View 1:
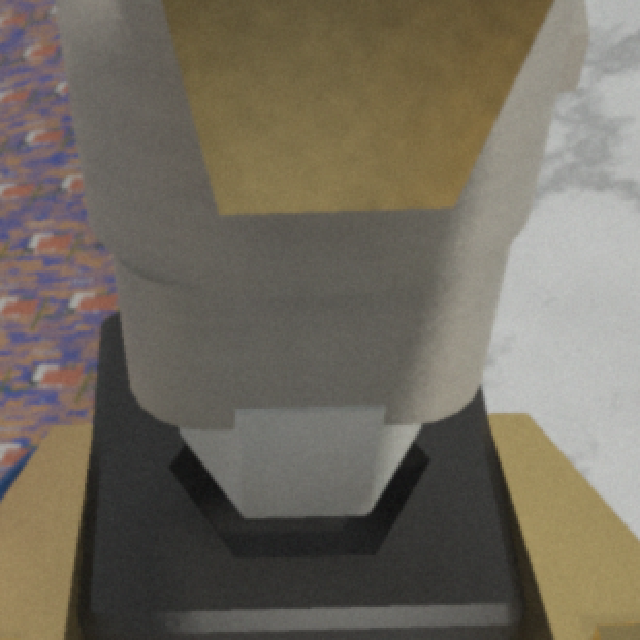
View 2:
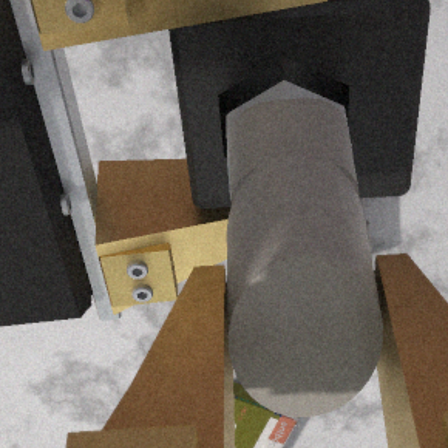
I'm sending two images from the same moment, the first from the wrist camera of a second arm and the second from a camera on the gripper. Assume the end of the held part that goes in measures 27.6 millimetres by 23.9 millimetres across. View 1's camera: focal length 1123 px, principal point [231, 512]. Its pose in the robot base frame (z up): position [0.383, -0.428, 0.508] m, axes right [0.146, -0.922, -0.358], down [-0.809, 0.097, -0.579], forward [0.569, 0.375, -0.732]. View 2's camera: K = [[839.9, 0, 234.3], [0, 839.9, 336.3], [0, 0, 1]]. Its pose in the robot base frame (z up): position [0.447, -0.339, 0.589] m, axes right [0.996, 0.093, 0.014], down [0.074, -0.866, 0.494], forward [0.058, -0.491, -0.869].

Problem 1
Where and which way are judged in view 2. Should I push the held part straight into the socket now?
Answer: Yes. It's lined up and straight, so guide it straight in.
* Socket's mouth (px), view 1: [299, 463]
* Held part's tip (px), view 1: [300, 438]
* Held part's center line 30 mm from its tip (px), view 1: [307, 228]
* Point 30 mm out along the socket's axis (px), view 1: [306, 266]
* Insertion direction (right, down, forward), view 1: [0.03, 0.61, 0.79]
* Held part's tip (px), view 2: [285, 135]
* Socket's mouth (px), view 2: [284, 122]
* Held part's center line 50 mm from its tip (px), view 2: [302, 311]
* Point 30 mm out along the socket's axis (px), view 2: [293, 215]
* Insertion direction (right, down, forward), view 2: [-0.02, -0.76, 0.65]
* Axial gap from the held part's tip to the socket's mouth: 5 mm
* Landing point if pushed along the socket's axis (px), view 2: [284, 122]
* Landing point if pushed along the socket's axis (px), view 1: [299, 463]
